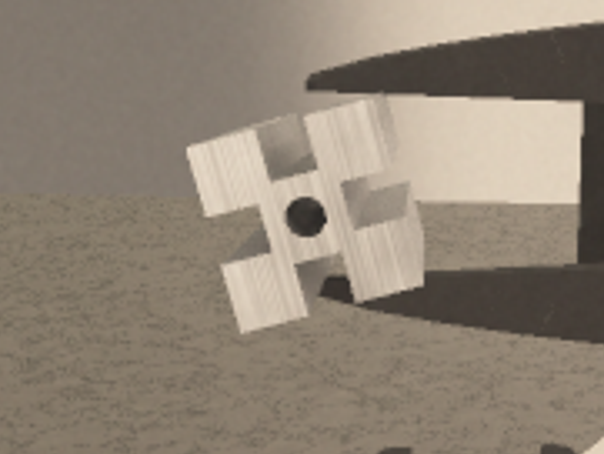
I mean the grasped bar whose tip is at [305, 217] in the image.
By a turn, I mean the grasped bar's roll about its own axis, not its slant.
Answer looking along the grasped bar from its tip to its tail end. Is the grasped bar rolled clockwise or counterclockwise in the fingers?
Counterclockwise
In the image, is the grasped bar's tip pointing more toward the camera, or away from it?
Toward
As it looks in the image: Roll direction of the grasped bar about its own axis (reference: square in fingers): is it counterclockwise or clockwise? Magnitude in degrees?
Counterclockwise, 17°
